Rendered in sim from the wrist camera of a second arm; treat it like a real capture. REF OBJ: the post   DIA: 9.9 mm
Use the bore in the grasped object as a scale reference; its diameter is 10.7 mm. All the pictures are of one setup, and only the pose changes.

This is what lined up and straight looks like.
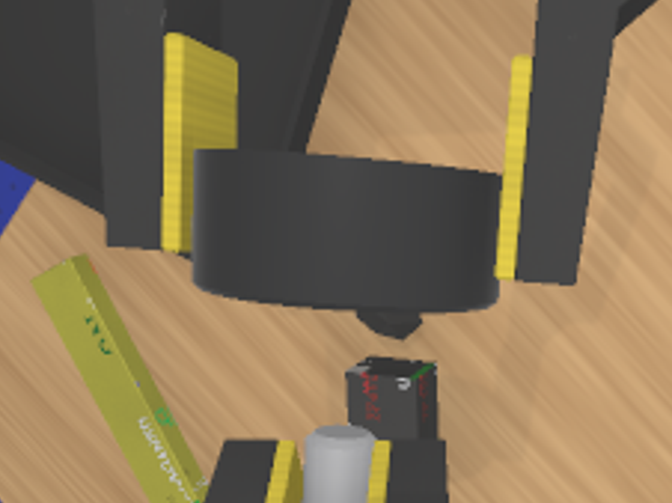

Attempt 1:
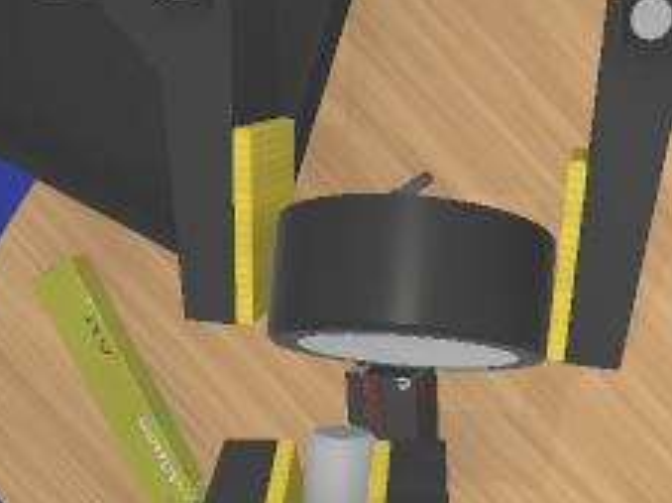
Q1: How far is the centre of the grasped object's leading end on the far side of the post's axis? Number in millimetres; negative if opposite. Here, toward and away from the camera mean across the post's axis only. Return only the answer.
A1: 5.4

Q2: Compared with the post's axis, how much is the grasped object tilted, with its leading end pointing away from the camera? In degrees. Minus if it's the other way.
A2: -17

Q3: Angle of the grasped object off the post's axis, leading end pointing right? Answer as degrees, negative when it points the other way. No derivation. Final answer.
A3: -1
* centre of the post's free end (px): (342, 431)

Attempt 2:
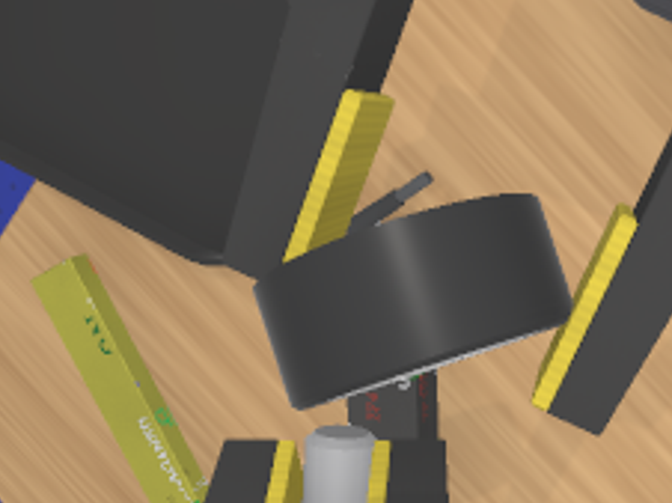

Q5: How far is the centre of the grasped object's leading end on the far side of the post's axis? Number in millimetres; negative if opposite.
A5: -1.4

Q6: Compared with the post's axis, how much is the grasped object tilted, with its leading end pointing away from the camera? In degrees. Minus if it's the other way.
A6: -12

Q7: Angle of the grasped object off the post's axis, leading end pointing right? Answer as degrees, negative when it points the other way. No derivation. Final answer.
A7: 22
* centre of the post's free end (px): (342, 431)

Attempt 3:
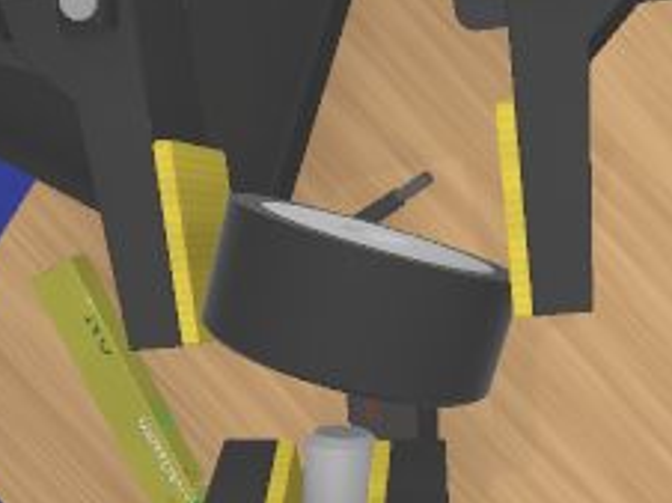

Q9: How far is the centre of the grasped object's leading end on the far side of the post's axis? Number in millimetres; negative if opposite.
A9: 2.0

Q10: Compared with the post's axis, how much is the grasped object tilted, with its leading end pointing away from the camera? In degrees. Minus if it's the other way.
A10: 4

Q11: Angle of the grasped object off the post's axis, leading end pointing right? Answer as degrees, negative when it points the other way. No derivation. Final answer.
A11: -12
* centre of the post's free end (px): (342, 431)

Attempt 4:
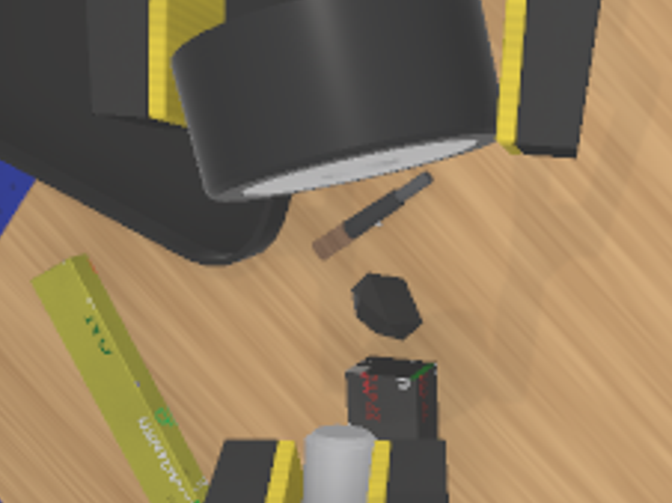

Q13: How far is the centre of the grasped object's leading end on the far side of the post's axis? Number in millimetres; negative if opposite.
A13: 1.4

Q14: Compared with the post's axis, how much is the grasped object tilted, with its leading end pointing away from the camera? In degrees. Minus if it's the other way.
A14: -3

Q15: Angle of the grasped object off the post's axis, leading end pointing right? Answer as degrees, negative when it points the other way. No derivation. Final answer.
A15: 17
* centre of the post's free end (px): (342, 431)

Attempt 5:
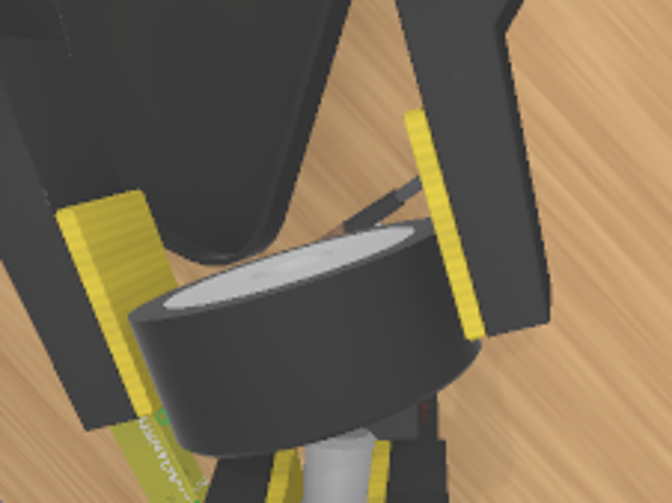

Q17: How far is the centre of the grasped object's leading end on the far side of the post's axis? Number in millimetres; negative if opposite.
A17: -5.9

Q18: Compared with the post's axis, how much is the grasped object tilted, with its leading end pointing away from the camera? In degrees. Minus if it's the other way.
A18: 4

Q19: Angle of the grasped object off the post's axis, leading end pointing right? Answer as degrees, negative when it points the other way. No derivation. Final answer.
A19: 20
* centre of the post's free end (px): (342, 431)

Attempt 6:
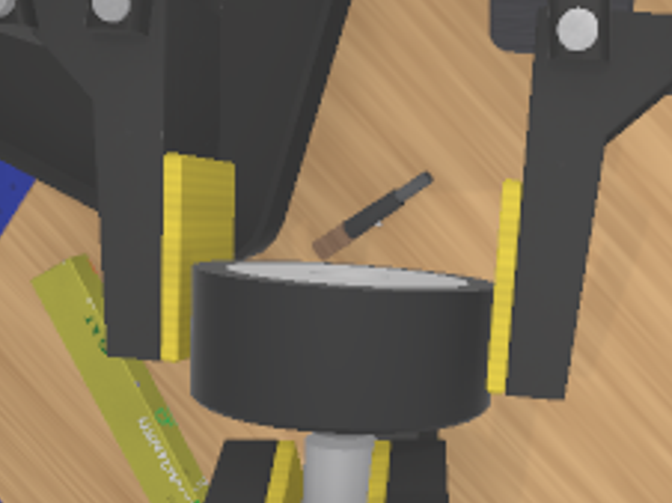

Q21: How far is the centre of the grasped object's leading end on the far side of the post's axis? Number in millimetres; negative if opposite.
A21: 0.1

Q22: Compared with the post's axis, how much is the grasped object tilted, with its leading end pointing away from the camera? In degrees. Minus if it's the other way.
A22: 0

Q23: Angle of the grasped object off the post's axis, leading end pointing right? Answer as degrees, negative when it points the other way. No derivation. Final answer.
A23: 0
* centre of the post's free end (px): (342, 431)

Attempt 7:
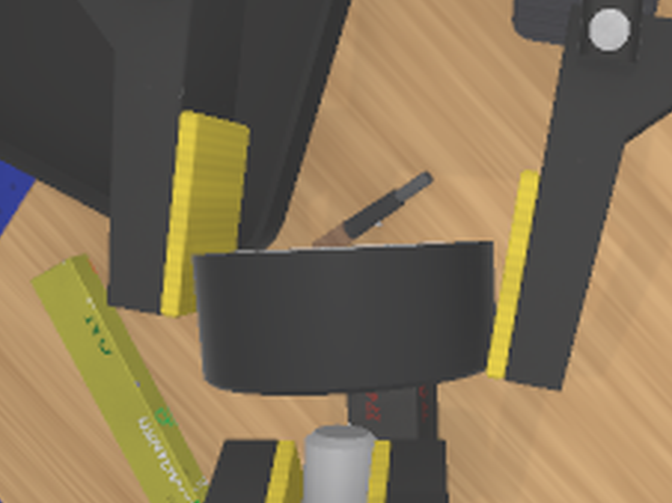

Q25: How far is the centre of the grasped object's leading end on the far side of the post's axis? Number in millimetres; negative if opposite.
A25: 2.5

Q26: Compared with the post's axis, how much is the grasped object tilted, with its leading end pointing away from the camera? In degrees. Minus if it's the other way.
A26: -2

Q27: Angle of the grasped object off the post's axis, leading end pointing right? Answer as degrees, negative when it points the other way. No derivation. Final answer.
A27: 7
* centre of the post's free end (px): (342, 431)
